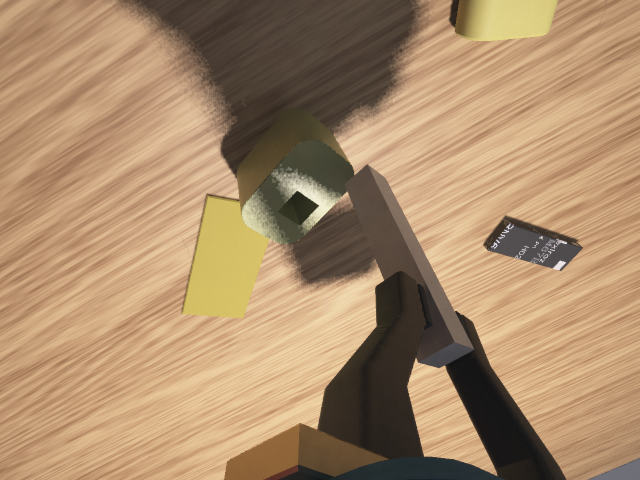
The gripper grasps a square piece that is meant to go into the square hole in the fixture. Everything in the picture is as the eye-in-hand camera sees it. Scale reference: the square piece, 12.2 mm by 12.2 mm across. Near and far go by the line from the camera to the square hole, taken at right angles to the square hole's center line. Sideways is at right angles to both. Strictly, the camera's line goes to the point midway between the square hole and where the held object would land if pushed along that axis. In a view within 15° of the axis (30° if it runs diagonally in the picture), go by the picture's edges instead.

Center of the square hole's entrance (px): [298, 208]
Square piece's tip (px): [365, 181]
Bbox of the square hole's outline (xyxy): [277, 190, 319, 225]
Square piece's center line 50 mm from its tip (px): [412, 281]
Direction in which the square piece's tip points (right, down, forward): [-0.23, -0.74, 0.63]
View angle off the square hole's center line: 34 degrees
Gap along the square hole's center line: 8 mm
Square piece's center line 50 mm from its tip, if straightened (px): [414, 260]
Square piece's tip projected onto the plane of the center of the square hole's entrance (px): [359, 171]
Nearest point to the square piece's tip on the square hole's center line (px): [302, 219]
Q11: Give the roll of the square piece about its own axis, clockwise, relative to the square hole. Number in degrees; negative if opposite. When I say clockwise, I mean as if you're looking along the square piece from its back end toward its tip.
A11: 0
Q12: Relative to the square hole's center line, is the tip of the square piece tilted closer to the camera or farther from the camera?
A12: Closer
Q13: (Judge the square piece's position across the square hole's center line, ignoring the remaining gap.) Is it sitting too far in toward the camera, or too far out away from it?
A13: Too far in toward the camera
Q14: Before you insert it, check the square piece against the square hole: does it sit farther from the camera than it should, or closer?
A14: Closer
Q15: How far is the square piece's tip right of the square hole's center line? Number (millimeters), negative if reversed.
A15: 30
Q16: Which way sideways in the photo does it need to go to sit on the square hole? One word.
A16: left
